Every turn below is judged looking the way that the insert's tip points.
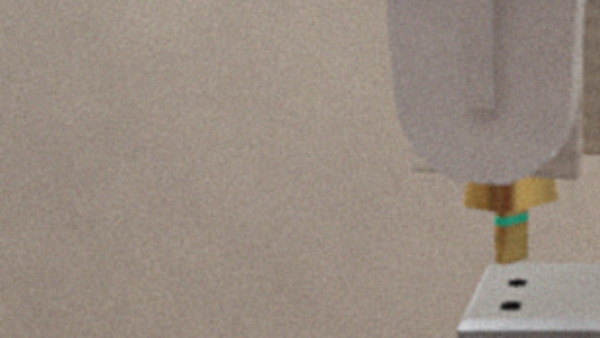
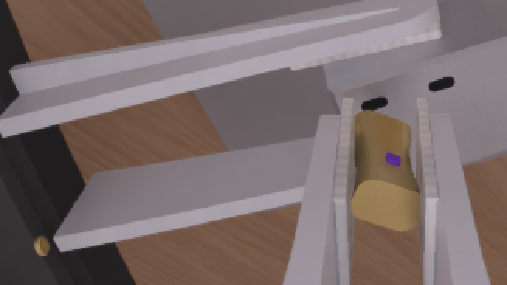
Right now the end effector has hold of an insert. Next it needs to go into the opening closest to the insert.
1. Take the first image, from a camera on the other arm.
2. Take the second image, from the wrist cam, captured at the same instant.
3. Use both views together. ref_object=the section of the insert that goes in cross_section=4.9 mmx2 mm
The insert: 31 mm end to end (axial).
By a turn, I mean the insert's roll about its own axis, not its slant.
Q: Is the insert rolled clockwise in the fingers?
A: Yes
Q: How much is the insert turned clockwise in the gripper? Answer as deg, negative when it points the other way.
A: 23
